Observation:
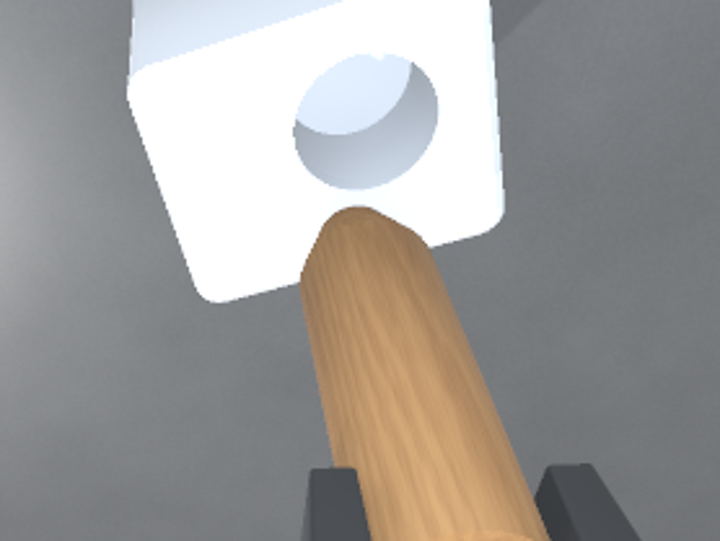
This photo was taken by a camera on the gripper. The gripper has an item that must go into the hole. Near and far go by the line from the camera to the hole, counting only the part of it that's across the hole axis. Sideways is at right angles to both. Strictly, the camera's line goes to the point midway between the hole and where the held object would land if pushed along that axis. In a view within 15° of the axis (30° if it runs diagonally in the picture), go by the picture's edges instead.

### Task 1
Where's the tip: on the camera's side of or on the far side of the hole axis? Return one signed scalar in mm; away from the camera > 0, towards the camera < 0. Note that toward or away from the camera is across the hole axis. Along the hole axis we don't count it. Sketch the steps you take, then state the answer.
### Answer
Tip at [353, 236], hole at [365, 124]
Gap along the axis ≈ 0.1 mm
Pushed straight in, it lands at [353, 236]
Its miss has a component of 99.2 px away from the camera
Scale that way ≈ 6.33 px/mm
Offset = 99.2 / 6.33 = 15.7 mm
=> 15.7
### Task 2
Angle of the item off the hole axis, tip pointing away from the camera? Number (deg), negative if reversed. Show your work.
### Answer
Tip at [353, 236]
50 mm back along its center line: [430, 492]
If it were straight, that would be at [430, 492]
The difference has a component of 0.0 px away from the camera
At about 6.34 px/mm, that's 0.0 / 6.34 = 0.0 mm
Its back end leans asin(0.0 / 50) = 0° that way
=> 0
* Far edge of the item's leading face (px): [363, 263]
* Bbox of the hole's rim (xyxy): [293, 52, 438, 190]
